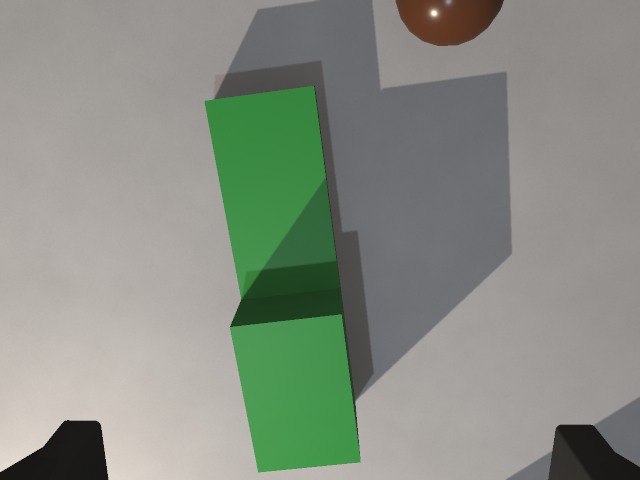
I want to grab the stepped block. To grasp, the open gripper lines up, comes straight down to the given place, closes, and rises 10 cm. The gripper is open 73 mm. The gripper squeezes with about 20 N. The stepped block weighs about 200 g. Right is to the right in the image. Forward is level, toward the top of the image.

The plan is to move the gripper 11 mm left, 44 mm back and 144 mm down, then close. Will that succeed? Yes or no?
Yes

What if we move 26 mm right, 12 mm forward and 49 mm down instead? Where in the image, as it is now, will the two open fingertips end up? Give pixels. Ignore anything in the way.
(283, 282) and (576, 284)
